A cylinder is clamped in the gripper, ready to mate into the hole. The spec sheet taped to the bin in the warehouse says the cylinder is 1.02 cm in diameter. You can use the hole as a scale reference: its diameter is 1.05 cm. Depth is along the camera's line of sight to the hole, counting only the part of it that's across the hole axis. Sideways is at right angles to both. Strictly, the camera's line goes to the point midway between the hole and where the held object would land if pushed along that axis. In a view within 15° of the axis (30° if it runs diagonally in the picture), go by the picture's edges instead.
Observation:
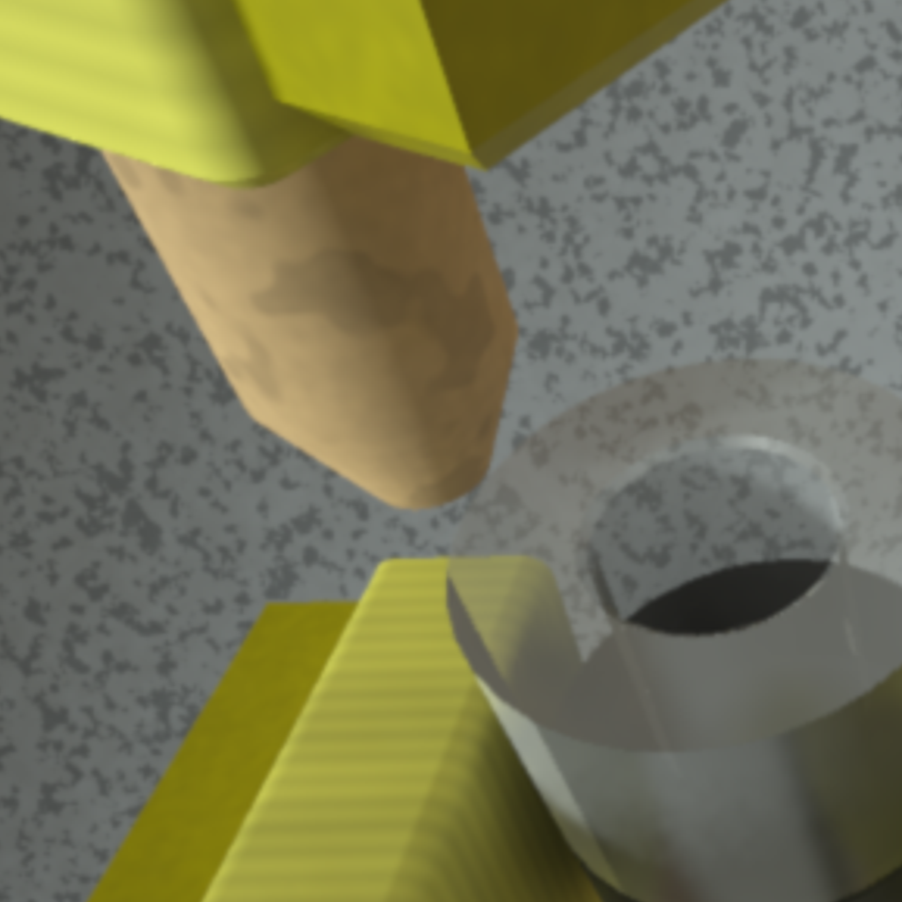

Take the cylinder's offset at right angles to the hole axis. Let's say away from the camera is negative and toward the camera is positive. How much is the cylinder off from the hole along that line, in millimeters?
-7.1 mm
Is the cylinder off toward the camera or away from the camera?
away from the camera
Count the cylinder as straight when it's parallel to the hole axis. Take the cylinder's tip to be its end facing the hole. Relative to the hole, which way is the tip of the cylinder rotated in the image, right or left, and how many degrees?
Left, 2 degrees
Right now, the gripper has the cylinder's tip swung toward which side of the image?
Left
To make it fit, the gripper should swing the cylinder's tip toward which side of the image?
Right
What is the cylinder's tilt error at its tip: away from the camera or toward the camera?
The tip is off by 2° toward the camera.
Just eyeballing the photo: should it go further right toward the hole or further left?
It should go further right.
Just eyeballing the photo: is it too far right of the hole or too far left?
It's too far left.
